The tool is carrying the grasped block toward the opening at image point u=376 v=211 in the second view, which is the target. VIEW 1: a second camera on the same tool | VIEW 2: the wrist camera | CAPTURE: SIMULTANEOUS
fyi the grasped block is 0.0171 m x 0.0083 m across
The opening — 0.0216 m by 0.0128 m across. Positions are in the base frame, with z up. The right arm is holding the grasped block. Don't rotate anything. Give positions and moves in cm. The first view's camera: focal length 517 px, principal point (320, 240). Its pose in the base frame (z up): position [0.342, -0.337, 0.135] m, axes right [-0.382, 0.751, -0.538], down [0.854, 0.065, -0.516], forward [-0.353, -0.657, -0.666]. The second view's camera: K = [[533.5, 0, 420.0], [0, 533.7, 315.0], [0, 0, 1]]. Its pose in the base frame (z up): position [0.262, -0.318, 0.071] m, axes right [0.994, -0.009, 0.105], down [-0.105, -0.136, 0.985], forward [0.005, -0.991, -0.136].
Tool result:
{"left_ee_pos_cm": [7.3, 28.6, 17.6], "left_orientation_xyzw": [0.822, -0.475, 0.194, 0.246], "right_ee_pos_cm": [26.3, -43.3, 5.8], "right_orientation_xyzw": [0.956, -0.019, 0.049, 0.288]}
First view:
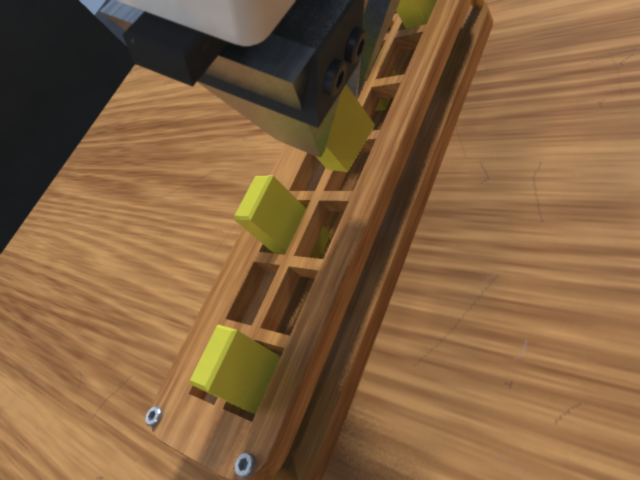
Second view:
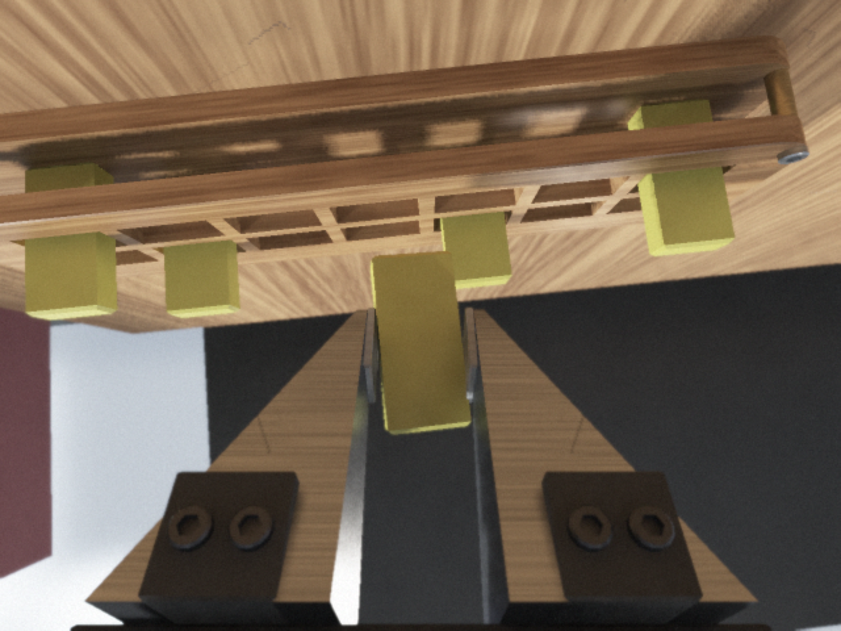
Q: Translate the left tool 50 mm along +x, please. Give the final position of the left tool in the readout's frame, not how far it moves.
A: [12.3, 28.6, 17.6]
